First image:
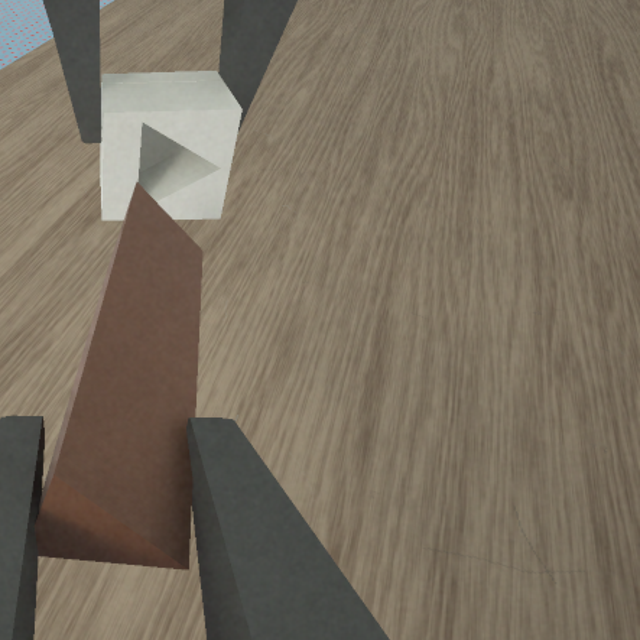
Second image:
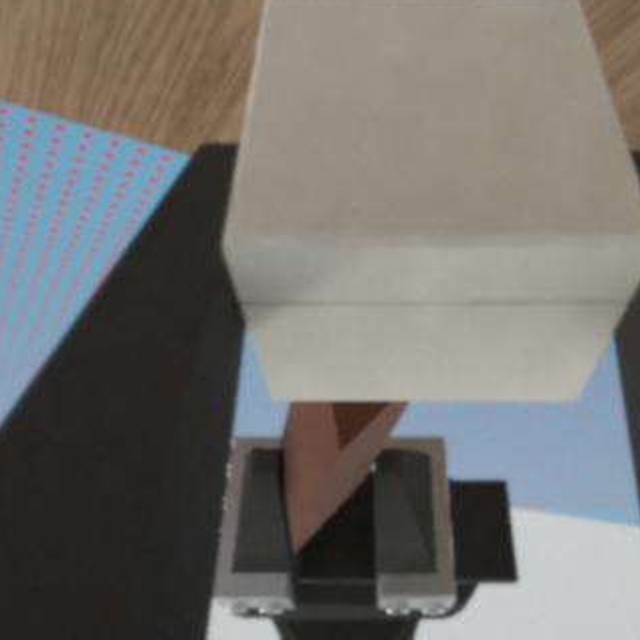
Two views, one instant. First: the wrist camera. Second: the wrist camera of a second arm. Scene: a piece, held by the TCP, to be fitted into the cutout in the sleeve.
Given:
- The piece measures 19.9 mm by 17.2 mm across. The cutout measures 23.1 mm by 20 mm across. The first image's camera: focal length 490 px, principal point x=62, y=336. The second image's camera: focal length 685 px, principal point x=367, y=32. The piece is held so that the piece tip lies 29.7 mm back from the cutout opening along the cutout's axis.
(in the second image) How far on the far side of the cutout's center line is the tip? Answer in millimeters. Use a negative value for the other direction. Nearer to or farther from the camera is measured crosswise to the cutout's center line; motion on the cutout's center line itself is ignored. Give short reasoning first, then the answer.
The second image: tip at x=364, y=369, cutout at x=417, y=273
The first image: tip at x=148, y=234, cutout at x=166, y=169
Let g be the gap along the axis, d the offset away from the second image's camera, and s the offset to the right in the second image
s ≈ -6.8 mm
In the second image it looks 14.0 mm out along the axis: 0.46 g - 0.89 d - 0.08 s = 14.0
In the first image it looks 10.9 mm out along the axis: 0.43 g + 0.86 d + 0.28 s = 10.9
Solving: g = 29.5 mm, d = 0.1 mm
Final answer: 0.1
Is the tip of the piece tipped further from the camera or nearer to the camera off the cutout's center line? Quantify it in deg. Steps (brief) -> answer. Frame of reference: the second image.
Tip at x=364, y=369
50 mm back along its center line: x=321, y=469
If it were straight, that would be at x=369, y=467
The difference has a component of 5.6 px nearer to the camera
At about 5.86 px/mm, that's 5.6 / 5.86 = 1.0 mm
Its tail end leans asin(1.0 / 50) = 1° that way, so its tip points further from the camera
Final answer: further, 1°
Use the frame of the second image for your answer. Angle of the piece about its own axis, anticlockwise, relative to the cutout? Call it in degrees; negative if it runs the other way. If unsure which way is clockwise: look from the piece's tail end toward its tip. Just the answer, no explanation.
-14
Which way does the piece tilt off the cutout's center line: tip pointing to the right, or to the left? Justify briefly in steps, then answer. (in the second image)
Tip at x=364, y=369
50 mm back along its center line: x=321, y=469
If it were straight, that would be at x=369, y=467
The difference has a component of 47.4 px to the left
At about 5.07 px/mm, that's 47.4 / 5.07 = 9.3 mm
Its tail end leans asin(9.3 / 50) = 11° that way, so its tip points to the right
Final answer: right
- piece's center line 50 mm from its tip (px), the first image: x=109, y=428
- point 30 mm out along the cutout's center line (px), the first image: x=182, y=233
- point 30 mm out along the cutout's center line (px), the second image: x=410, y=371
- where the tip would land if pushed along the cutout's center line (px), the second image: x=359, y=272
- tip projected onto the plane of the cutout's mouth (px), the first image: x=138, y=171
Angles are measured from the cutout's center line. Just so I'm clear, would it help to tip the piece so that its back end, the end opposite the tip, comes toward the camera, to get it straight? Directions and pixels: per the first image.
No
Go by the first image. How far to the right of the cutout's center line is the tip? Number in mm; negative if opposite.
-6.6
